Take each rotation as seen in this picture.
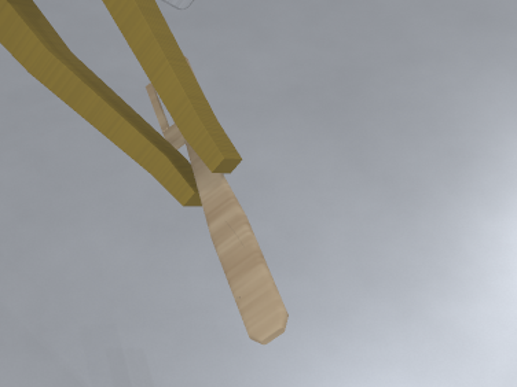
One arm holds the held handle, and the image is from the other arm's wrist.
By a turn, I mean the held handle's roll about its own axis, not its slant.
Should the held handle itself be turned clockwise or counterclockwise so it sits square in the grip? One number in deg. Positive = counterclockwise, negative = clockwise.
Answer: 15.8

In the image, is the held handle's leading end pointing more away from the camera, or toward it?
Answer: Toward

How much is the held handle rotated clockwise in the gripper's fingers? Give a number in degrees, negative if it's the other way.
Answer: 15.8
